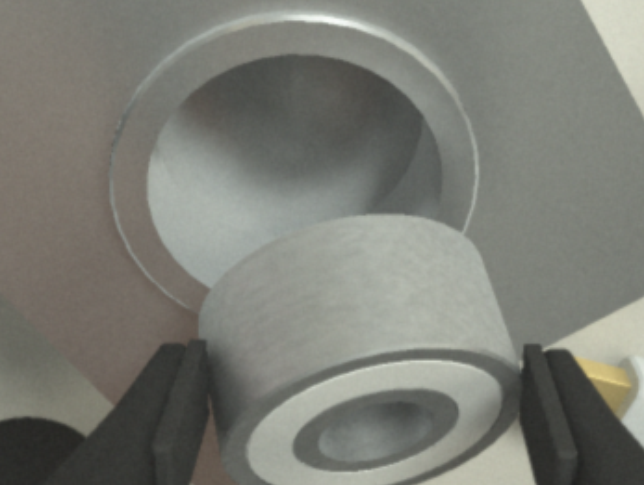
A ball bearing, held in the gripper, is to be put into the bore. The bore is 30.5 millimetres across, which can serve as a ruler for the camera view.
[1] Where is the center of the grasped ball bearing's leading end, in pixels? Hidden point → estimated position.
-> (342, 306)

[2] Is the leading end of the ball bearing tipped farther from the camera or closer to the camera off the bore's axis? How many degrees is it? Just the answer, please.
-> 21° closer

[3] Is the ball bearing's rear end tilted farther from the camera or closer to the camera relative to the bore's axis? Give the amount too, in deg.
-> 21° farther

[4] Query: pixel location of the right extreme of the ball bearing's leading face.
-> (483, 275)

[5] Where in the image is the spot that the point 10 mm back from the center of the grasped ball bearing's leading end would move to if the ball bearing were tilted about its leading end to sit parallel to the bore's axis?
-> (351, 368)

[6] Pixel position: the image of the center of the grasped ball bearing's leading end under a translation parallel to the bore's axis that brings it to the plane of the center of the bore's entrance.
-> (336, 262)

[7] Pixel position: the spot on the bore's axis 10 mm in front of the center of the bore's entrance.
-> (301, 243)

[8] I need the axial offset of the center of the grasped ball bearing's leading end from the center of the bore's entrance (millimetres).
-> 8.0

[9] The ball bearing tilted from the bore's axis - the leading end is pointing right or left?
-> left

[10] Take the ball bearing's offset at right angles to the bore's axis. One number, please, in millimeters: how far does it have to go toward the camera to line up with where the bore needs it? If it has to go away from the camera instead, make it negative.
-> +9.6 mm

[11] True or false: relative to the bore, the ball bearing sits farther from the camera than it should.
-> True

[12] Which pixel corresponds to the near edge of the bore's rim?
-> (278, 55)

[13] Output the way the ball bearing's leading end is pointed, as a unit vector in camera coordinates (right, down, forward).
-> [-0.22, -0.79, 0.58]

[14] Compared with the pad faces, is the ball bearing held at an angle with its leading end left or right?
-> left

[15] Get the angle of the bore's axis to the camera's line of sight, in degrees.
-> 31

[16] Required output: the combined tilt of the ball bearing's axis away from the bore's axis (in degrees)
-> 22
